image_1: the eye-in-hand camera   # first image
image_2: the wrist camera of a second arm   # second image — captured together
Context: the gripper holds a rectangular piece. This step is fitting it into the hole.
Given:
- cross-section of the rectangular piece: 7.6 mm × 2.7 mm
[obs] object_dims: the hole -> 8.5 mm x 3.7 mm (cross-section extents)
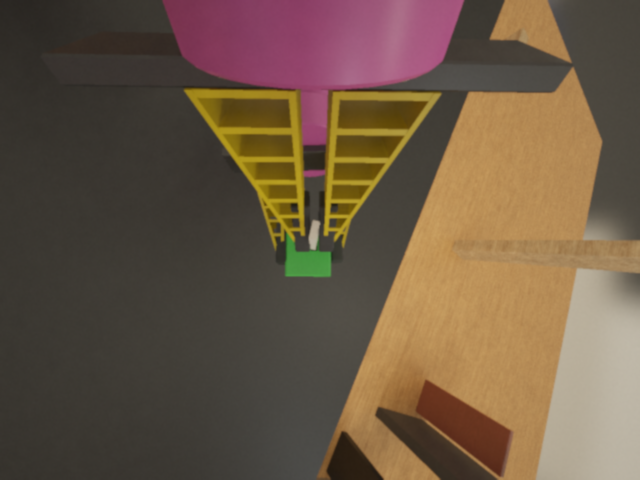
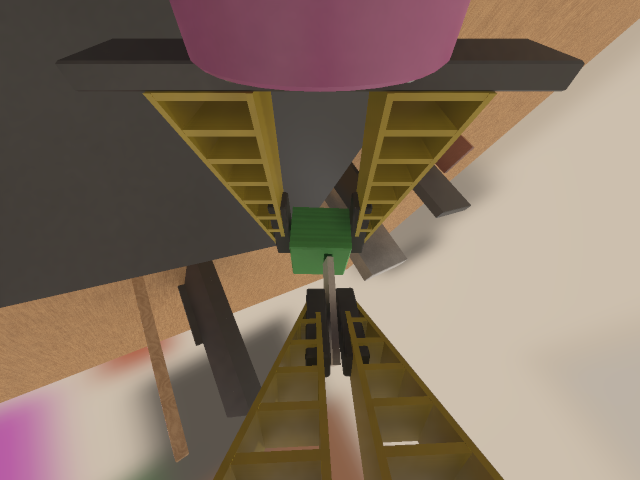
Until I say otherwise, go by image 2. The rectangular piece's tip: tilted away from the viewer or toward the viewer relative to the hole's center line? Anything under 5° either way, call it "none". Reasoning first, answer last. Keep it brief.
If it were straight, the rectangular piece would be seen about 63° from end-on
It's seen about 64° from end-on
Its rear end leans 64 - 63 = 1° away from the viewer, so its tip points toward the viewer
=> none
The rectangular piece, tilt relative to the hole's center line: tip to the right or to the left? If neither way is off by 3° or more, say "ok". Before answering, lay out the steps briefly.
Tip at (327, 260)
30 mm back along its center line: (331, 332)
If it were straight, that would be at (328, 332)
The difference has a component of 3.0 px to the right
At about 2.68 px/mm, that's 3.0 / 2.68 = 1.1 mm
Its rear end leans asin(1.1 / 30) = 2° that way, so its tip points to the left
=> ok
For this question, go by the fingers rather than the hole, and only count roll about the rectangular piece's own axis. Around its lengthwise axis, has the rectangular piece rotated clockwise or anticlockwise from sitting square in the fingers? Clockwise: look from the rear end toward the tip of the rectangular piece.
Clockwise
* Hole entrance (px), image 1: (314, 243)
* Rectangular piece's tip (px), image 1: (314, 243)
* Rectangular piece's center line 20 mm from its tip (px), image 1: (314, 237)
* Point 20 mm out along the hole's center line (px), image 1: (312, 238)
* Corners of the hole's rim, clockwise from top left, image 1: (311, 236), (317, 236), (317, 250), (311, 250)
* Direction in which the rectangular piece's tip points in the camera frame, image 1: [-0.02, 0.15, 0.99]
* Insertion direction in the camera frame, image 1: [0.01, 0.14, 0.99]
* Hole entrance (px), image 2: (327, 258)
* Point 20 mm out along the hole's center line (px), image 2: (328, 303)
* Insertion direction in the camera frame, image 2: [0.01, -0.85, 0.52]
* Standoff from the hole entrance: 1.2 mm
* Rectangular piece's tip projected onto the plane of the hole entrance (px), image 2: (327, 258)
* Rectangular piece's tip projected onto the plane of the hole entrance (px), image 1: (314, 243)
